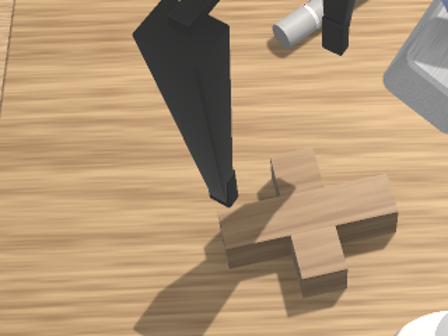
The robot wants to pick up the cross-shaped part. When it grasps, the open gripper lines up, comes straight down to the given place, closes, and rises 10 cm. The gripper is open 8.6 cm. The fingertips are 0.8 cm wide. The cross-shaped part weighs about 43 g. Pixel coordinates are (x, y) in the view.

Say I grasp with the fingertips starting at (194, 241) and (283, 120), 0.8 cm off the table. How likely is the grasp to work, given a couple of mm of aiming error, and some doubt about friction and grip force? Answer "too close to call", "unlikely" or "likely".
unlikely
